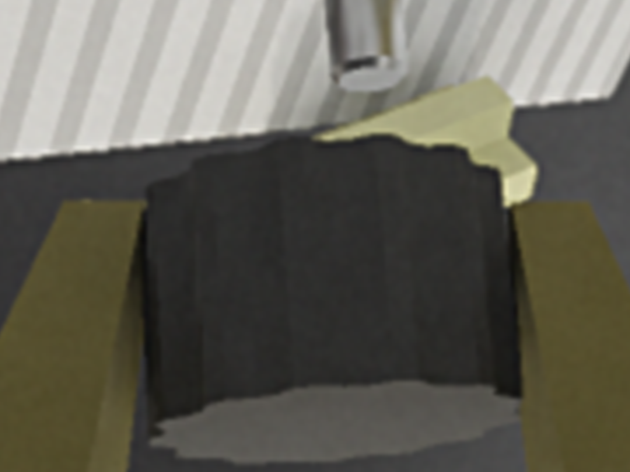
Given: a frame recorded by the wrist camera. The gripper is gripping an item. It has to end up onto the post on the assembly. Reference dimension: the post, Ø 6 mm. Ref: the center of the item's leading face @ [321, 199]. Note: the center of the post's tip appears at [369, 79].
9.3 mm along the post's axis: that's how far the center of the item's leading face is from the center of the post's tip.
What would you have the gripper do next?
Shift the item 4.3 mm right. Then slide it straight on.
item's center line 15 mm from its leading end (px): [337, 396]
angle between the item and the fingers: 39°
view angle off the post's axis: 68°
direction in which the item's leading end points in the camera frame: [-0.09, -0.95, 0.30]
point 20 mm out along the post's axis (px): [392, 334]
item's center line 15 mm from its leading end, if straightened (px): [336, 397]
